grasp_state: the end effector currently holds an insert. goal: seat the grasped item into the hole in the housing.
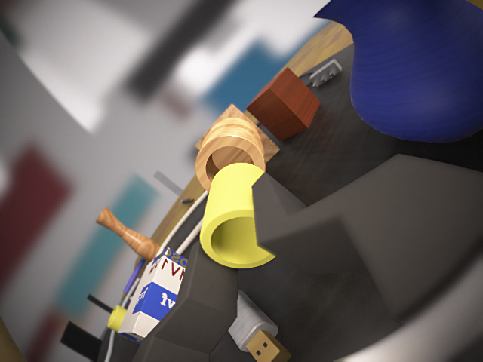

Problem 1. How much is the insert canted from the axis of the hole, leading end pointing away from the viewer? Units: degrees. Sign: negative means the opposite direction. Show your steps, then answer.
If it were straight, the insert would be seen about 29° from end-on
It's seen about 30° from end-on
Its back end leans 30 - 29 = 1° away from the viewer, so its leading end points toward the viewer
Answer: -1
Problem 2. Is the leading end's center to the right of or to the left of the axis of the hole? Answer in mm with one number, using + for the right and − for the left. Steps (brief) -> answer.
Leading end at (241,191), hole at (229,169)
Gap along the axis ≈ 31.8 mm
Pushed straight in, it lands at (241,165)
Its miss has a component of 11.0 px to the right
Scale that way ≈ 1.74 px/mm
Offset = 11.0 / 1.74 = 6.3 mm
Answer: 6.3
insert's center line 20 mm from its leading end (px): (242,220)
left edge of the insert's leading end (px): (210,189)
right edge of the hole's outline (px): (254,171)
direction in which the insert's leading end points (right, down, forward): [-0.03, -0.45, 0.89]
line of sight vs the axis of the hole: 23 deg
